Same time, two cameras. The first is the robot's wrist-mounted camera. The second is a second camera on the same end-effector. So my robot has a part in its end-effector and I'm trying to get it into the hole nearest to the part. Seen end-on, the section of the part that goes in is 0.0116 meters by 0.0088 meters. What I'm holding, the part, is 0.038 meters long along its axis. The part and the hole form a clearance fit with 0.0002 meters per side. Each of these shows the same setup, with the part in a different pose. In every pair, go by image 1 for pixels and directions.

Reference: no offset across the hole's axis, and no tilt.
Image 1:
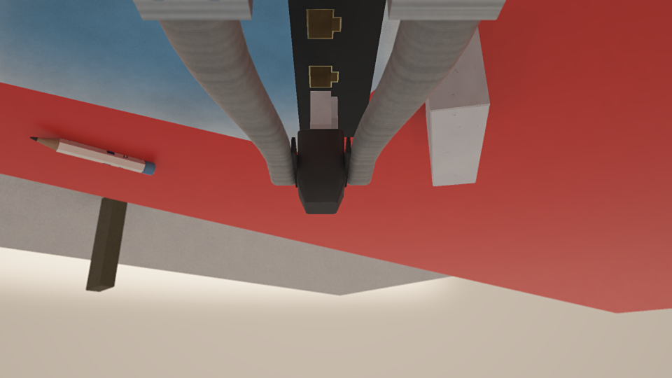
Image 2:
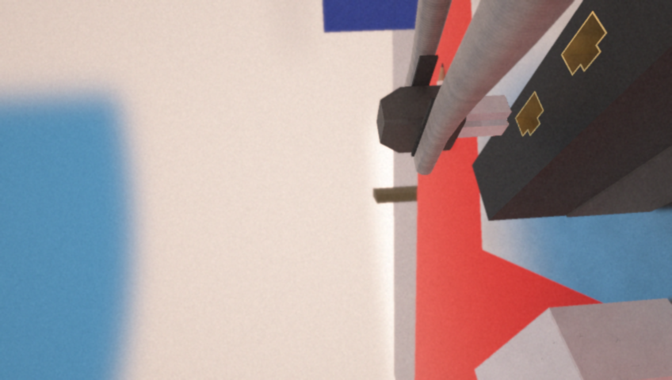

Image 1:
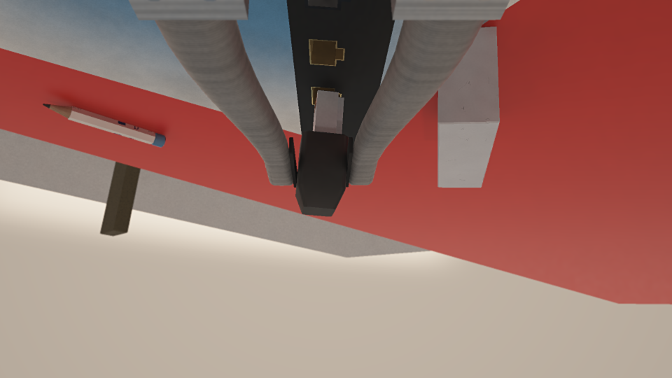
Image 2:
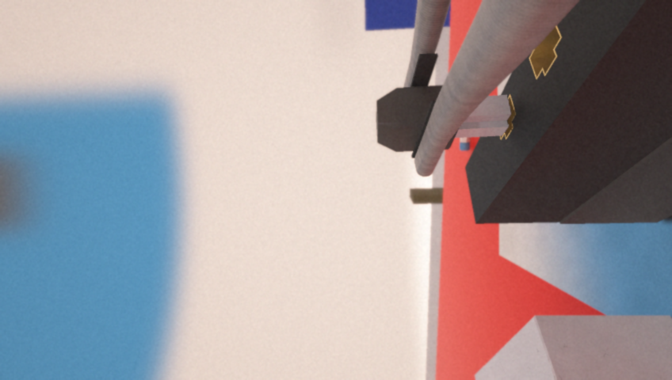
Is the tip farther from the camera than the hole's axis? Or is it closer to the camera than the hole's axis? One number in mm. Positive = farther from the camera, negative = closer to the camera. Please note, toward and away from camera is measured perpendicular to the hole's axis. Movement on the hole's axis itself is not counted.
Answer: -3

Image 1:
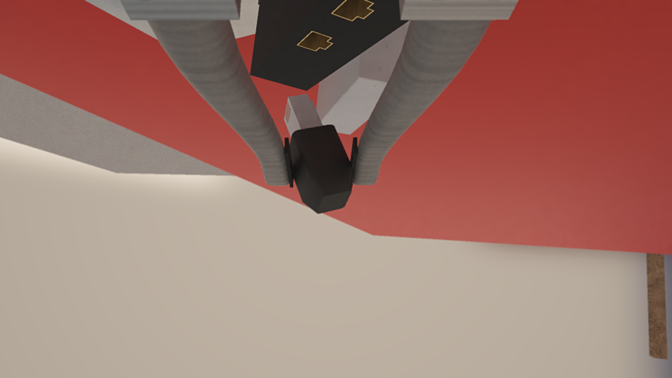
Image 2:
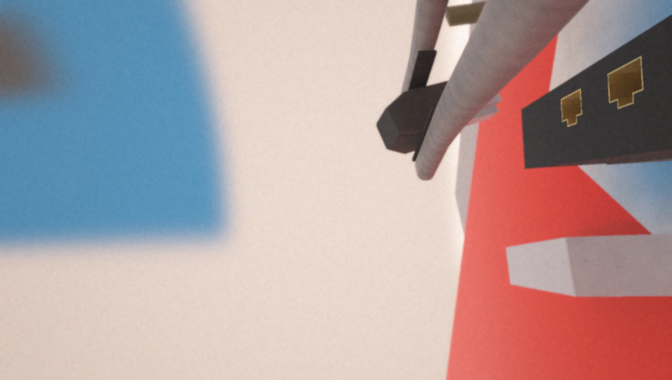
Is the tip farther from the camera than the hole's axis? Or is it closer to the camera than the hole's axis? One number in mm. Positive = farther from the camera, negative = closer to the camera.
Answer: -2
